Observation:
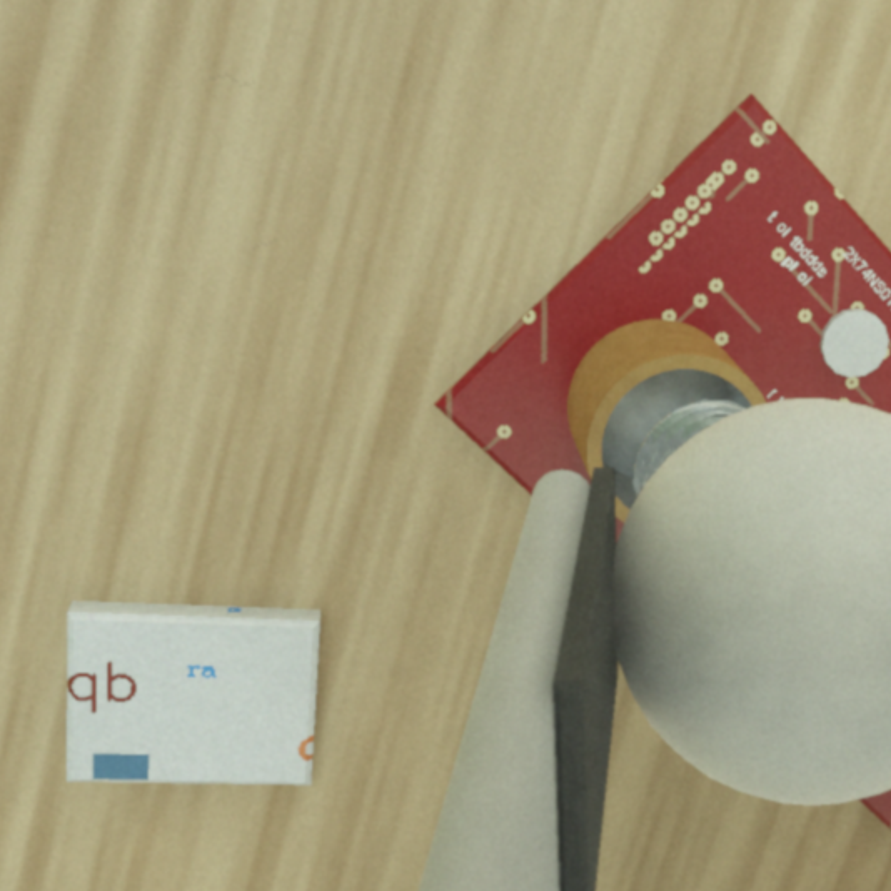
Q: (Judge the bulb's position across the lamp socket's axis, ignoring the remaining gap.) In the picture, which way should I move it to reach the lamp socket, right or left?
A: left
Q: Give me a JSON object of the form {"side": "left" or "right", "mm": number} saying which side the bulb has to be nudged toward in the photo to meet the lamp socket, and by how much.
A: {"side": "left", "mm": 1.3}
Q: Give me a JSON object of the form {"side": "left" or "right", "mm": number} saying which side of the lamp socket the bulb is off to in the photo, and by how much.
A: {"side": "right", "mm": 1.3}
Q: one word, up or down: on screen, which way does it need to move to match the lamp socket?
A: up
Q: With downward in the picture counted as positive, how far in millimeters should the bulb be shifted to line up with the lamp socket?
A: -1.0 mm
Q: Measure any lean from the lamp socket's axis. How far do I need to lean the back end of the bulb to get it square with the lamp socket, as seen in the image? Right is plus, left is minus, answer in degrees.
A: -3°
